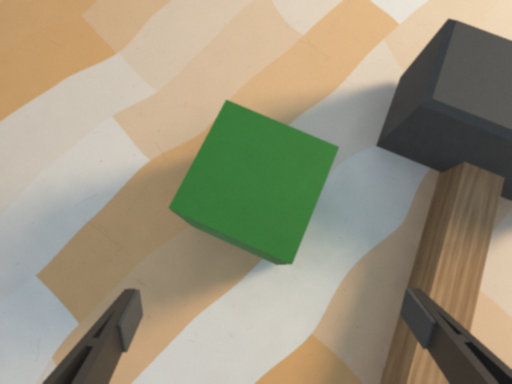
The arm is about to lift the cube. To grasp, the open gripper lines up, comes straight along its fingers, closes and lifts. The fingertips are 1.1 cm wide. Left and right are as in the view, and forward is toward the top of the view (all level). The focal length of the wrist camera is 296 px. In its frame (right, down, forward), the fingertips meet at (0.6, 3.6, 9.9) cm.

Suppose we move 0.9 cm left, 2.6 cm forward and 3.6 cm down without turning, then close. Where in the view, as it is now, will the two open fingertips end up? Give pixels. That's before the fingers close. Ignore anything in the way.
(154, 234) and (338, 235)

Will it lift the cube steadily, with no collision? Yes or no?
No

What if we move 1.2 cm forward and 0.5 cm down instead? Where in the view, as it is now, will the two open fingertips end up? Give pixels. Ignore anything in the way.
(150, 263) and (390, 263)

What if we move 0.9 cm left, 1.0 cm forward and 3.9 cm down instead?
(152, 269) and (338, 268)

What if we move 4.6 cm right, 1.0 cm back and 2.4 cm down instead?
(275, 321) and (484, 320)

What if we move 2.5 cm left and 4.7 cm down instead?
(121, 291) and (302, 290)

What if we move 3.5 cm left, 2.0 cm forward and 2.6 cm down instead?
(83, 245) and (286, 246)

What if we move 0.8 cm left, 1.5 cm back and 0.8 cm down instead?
(122, 344) and (373, 342)
